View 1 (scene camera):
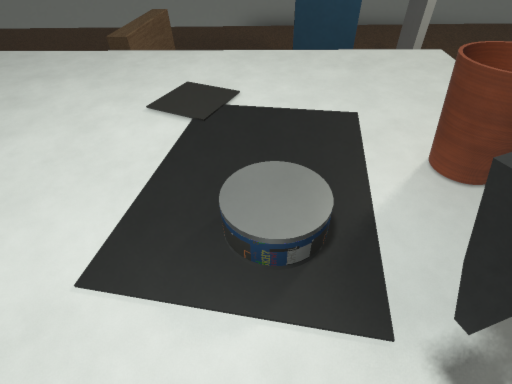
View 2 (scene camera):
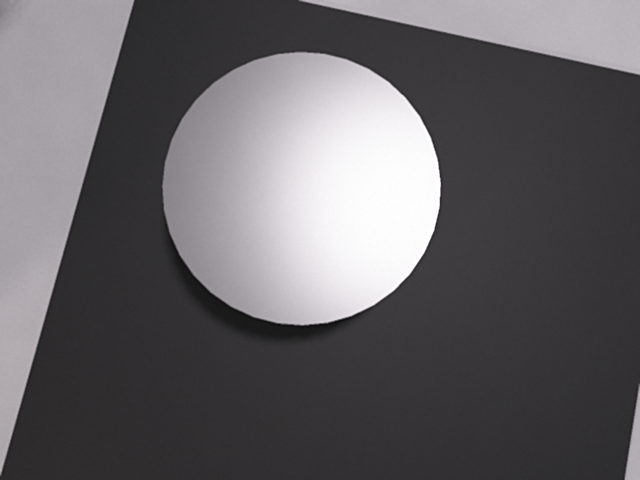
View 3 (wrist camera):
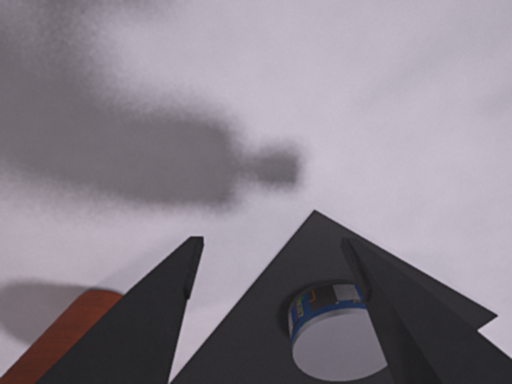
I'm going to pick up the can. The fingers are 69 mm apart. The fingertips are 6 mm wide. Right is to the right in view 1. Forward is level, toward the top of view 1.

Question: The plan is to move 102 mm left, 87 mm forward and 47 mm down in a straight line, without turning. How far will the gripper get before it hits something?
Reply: About 102 mm
